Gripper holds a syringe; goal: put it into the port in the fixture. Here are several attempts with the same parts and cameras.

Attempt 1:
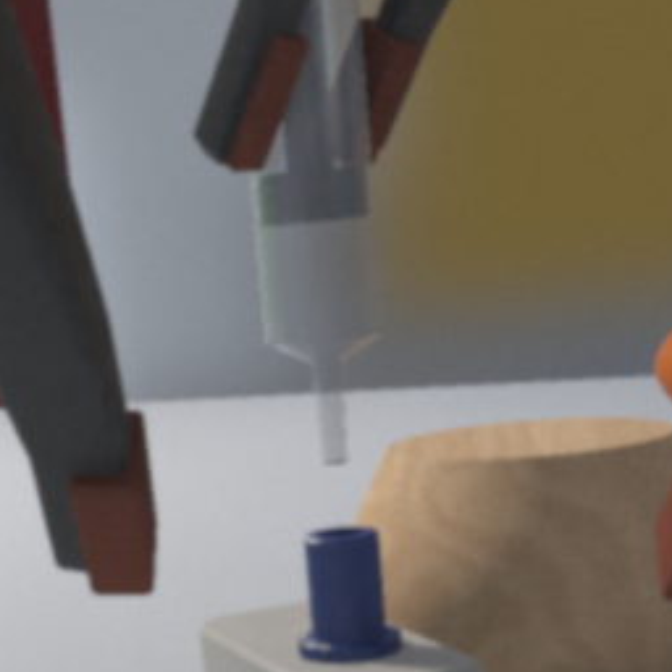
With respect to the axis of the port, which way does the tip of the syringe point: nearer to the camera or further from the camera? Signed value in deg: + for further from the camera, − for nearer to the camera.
0
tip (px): (335, 462)
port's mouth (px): (341, 532)
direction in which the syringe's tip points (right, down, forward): [0.09, 0.97, 0.23]

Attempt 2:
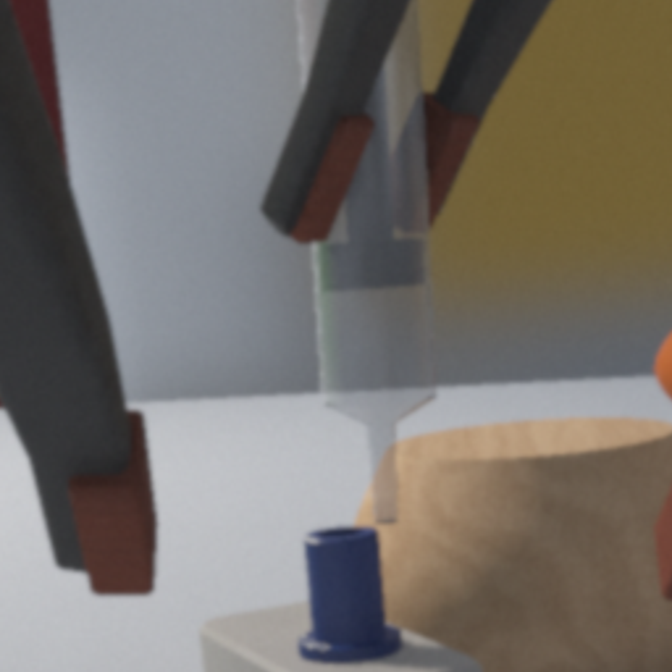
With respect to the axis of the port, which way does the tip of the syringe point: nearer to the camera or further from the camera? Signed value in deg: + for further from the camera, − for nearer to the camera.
-1
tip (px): (386, 522)
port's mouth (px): (341, 532)
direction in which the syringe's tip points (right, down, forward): [0.07, 0.97, 0.21]
